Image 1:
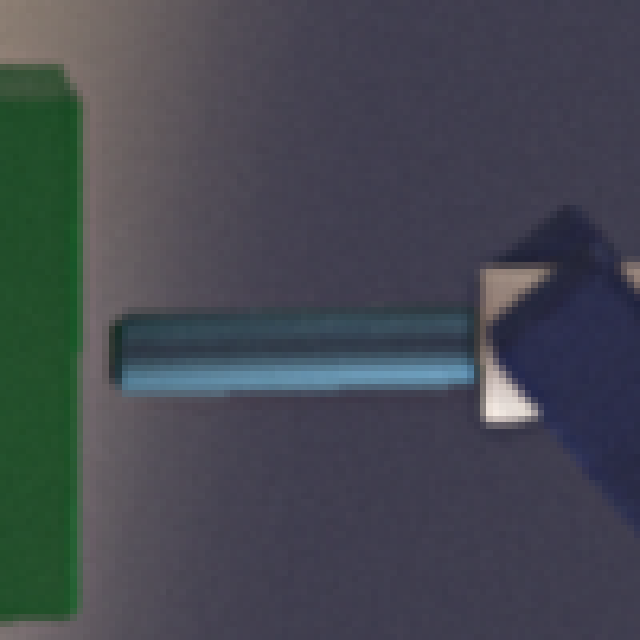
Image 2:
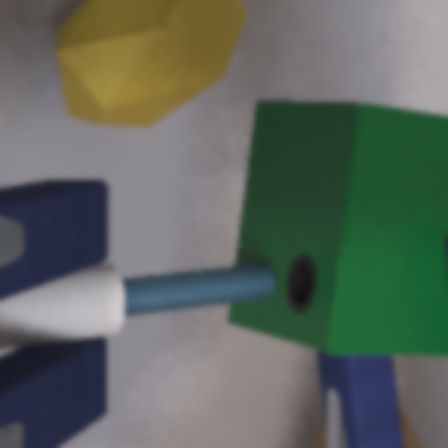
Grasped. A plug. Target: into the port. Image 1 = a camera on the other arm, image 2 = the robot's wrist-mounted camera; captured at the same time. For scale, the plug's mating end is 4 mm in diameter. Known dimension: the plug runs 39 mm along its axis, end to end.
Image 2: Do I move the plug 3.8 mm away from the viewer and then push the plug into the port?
No. That move goes the wrong way. Tilt the plug's tail end 9 deg toward the top of the picture and 3 deg toward the viewer, pivoting on its tip. Move the plug 3.8 mm toward the viewer. Then guide it straight in.
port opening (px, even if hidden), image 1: (75, 432)
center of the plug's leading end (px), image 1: (111, 353)
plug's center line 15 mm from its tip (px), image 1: (422, 345)
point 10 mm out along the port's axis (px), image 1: (282, 426)
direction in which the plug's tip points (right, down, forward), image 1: [-1.00, 0.02, -0.10]
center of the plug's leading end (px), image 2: (271, 280)
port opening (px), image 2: (301, 283)
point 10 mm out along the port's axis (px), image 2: (218, 279)
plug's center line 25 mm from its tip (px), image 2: (42, 306)
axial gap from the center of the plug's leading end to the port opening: 1.7 mm
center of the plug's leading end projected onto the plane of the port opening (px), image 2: (284, 280)
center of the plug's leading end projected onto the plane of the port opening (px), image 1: (76, 354)
